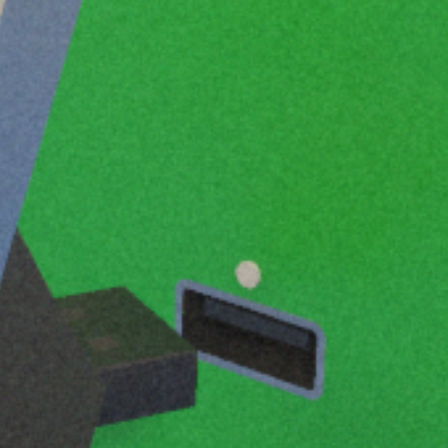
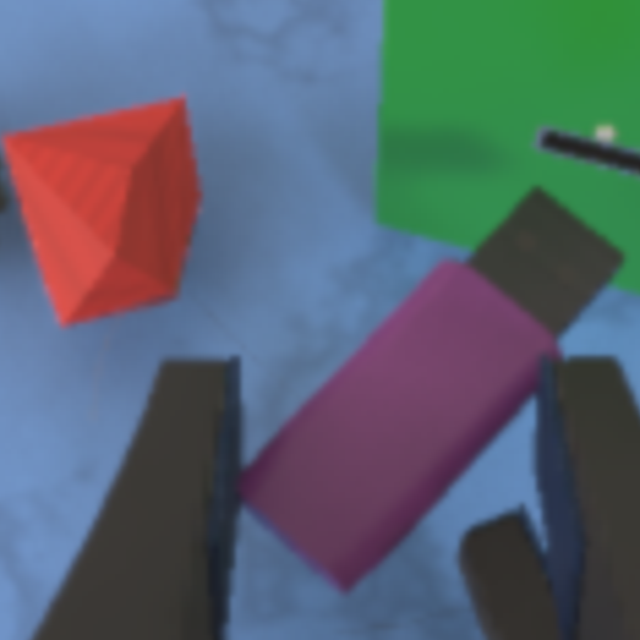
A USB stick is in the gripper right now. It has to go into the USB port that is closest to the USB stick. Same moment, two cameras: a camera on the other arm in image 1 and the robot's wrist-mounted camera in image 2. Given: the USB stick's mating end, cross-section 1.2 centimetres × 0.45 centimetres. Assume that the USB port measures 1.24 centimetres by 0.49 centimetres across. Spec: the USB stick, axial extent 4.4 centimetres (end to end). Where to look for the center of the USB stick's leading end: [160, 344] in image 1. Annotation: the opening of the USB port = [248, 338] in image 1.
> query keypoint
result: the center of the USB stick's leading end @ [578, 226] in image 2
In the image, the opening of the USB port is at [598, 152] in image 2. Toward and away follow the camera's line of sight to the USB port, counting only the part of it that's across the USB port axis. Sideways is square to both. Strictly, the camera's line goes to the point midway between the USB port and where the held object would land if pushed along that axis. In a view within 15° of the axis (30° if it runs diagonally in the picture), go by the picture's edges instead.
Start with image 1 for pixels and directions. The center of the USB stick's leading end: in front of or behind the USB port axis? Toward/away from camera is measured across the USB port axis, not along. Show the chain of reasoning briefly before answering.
Image 1: tip at [160, 344], USB port at [248, 338]
Image 2: tip at [578, 226], USB port at [598, 152]
Let g be the gap along the axis, d the offset away from image 1's camera, and s the offset downward in image 1
s ≈ -2.7 mm
In image 1 it looks 5.6 mm out along the axis: 0.68 g + 0.73 d + 0.01 s = 5.6
In image 2 it looks -0.1 mm across the axis (right is positive): -0.81 d + 0.59 s = -0.1
Solving: g = 10.3 mm, d = -1.8 mm
=> in front
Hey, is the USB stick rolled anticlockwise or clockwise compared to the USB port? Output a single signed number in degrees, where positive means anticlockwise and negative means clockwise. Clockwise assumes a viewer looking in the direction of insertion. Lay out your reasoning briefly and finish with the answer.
Across its tip, its midline runs from [160, 372] to [161, 314]
Matched to the USB port, that would run from [160, 372] to [161, 314]
So it's rolled about 0°
=> 0
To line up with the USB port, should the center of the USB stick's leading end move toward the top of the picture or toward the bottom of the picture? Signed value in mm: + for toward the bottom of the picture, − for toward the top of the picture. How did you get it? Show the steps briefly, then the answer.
Tip at [160, 344], USB port at [248, 338]
Gap along the axis ≈ 10.3 mm
Pushed straight in, it lands at [247, 297]
Its miss has a component of 36.4 px toward the top of the picture
Scale that way ≈ 13.54 px/mm
Offset = 36.4 / 13.54 = 2.7 mm
=> 2.7
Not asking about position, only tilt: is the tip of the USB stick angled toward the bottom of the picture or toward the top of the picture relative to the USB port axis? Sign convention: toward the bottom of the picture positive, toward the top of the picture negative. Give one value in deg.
16
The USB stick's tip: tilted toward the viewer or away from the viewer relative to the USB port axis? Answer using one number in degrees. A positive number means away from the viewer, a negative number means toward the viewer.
-20
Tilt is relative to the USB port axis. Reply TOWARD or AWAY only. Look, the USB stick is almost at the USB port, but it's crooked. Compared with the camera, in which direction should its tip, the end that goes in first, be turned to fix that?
AWAY
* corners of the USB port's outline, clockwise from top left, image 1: [183, 285], [317, 331], [315, 392], [181, 344]
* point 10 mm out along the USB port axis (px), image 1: [164, 385]
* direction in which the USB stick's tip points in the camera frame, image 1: [0.89, -0.13, 0.45]
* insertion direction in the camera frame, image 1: [0.60, -0.25, 0.76]
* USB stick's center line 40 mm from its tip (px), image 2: [312, 514]
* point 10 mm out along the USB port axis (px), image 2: [577, 236]
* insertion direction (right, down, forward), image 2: [0.28, -0.82, 0.50]
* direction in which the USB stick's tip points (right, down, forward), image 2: [0.67, -0.63, 0.39]
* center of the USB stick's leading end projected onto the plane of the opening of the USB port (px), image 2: [600, 139]
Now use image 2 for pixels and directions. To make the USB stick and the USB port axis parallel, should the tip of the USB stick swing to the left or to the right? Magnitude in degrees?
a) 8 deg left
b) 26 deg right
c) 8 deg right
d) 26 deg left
d
